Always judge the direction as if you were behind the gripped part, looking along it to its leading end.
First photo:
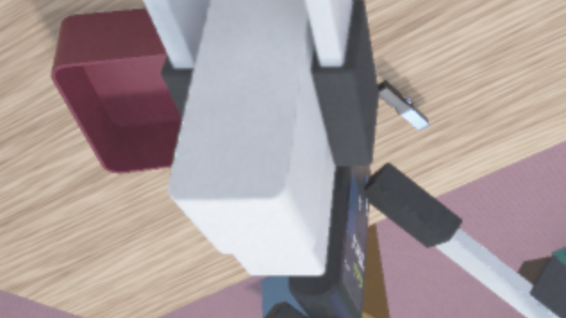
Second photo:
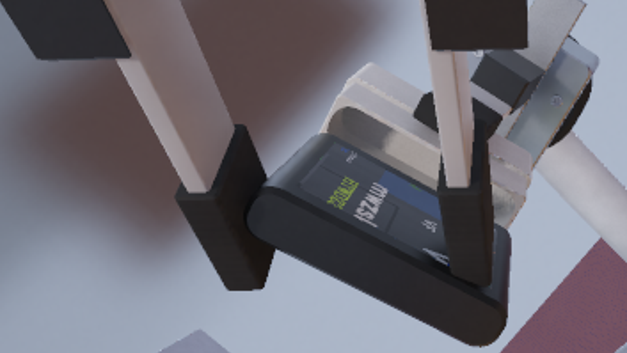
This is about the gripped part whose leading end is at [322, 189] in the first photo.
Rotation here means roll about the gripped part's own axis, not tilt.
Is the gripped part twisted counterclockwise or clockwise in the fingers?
Clockwise
